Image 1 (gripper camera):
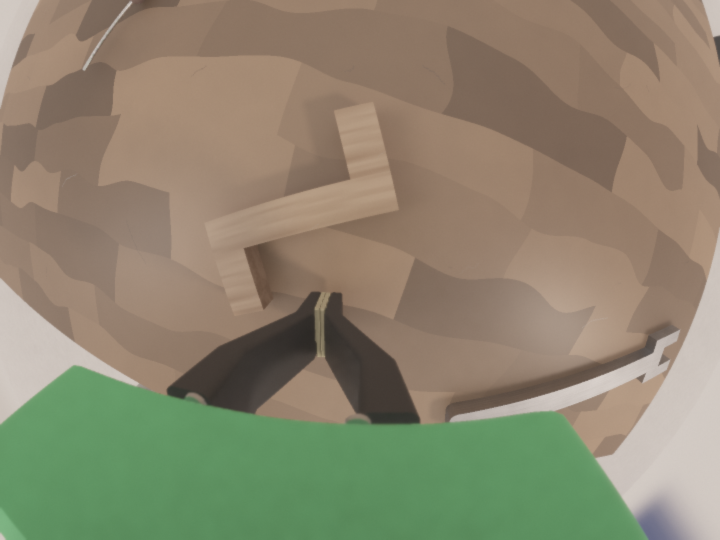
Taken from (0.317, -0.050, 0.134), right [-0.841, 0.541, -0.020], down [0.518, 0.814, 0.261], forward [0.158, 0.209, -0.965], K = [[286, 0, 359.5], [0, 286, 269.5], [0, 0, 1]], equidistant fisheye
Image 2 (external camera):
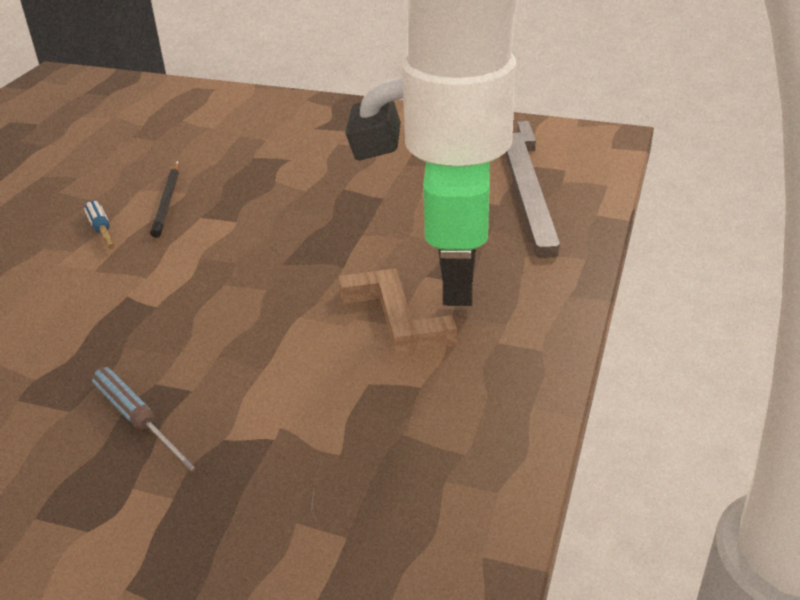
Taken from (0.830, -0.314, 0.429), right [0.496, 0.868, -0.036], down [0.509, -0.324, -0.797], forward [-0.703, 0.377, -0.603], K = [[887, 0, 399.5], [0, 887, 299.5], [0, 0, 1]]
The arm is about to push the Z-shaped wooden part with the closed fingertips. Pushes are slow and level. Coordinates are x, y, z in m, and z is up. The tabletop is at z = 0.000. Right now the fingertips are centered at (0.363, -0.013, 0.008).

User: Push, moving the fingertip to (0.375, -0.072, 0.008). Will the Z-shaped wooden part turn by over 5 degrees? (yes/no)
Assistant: yes

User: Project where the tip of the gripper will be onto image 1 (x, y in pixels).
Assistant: (236, 224)

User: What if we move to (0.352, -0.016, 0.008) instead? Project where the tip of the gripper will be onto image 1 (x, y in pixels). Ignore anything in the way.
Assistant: (343, 297)
